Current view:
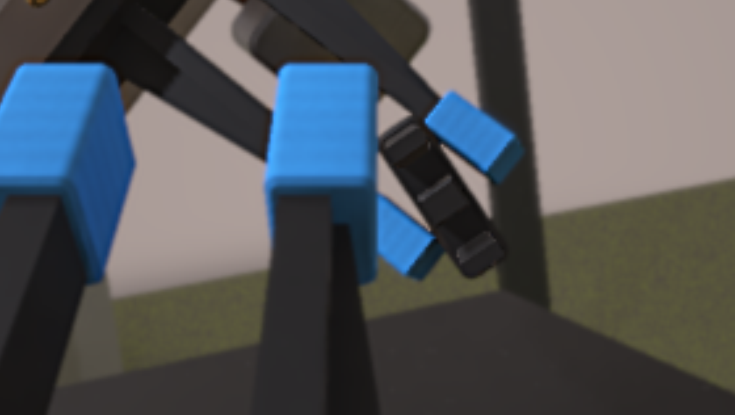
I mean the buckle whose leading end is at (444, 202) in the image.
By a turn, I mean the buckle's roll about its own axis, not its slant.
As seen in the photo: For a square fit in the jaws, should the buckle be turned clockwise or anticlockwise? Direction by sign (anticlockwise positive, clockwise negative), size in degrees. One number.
18
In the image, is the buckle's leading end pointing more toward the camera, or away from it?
Toward
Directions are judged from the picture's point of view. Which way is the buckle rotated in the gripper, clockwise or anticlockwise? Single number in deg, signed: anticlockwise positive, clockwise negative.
-18
